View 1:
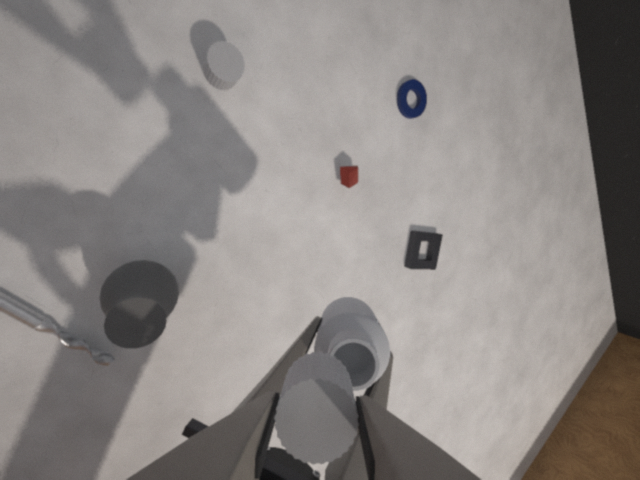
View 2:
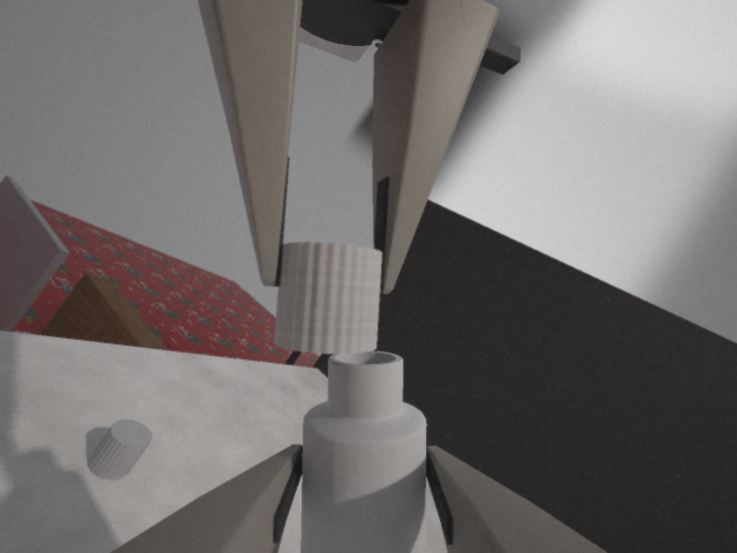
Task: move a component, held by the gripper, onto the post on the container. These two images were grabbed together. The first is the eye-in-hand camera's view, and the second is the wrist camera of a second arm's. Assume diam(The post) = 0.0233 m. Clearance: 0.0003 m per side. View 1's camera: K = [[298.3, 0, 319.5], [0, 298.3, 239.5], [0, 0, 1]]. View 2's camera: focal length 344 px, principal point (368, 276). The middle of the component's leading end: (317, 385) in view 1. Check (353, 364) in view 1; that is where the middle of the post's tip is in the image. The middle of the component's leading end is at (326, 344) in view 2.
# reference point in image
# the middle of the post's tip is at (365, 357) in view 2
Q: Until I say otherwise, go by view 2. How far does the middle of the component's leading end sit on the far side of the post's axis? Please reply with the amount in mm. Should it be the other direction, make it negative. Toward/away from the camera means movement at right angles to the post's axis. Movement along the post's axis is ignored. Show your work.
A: View 2: leading end at (326, 344), post at (365, 357)
View 1: leading end at (317, 385), post at (353, 364)
Let g be the gap along the axis, d the offset away from view 2's camera, and s the offset to the right in view 2
s ≈ -11.7 mm
In view 2 it looks 3.3 mm out along the axis: 0.98 g + 0.2 d + 0.01 s = 3.3
In view 1 it looks 6.5 mm out along the axis: 0.35 g - 0.82 d + 0.46 s = 6.5
Solving: g = 5.9 mm, d = -12.0 mm
Answer: -12.0
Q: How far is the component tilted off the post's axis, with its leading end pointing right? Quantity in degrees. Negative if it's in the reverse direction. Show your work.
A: Leading end at (326, 344)
20 mm back along its center line: (330, 272)
If it were straight, that would be at (327, 272)
The difference has a component of 3.5 px right
At about 3.59 px/mm, that's 3.5 / 3.59 = 1.0 mm
Its rear end leans asin(1.0 / 20) = 3° that way, so its leading end points left
Answer: -3
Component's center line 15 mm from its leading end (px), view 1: (317, 403)
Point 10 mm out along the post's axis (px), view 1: (354, 373)
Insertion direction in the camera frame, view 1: [0.06, 0.04, 1.00]
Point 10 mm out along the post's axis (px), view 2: (366, 325)
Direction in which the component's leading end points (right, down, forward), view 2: [-0.06, 1.00, -0.05]
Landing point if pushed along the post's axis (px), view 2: (325, 366)
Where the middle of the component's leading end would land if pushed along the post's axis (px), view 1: (318, 379)
